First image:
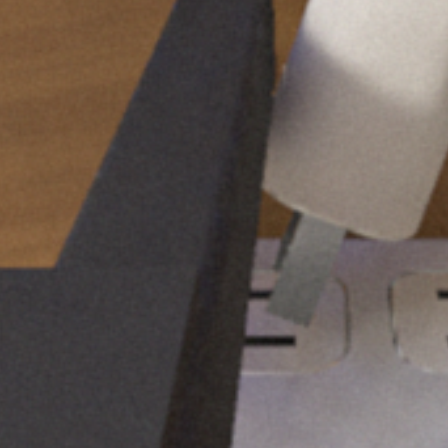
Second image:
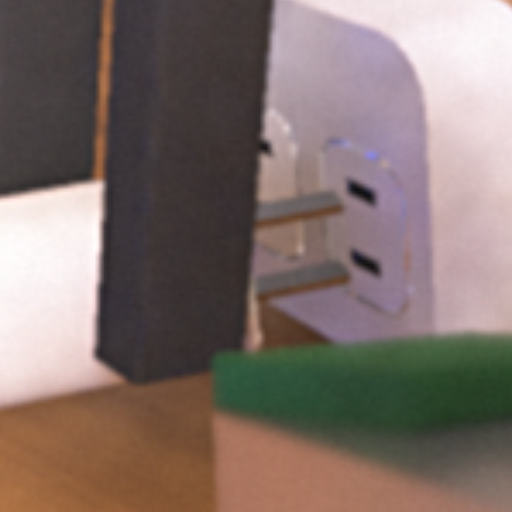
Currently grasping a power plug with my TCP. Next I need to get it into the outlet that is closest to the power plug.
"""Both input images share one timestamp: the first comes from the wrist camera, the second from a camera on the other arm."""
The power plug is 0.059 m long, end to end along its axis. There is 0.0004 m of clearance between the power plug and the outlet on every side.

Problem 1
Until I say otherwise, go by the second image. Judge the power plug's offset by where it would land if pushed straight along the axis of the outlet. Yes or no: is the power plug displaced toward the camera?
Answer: No

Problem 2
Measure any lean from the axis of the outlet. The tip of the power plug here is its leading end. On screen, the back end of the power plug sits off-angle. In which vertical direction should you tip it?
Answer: Down

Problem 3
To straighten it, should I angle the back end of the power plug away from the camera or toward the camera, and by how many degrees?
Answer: Toward the camera, 19 degrees

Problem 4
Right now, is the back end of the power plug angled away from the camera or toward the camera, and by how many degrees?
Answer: Away from the camera, 19 degrees
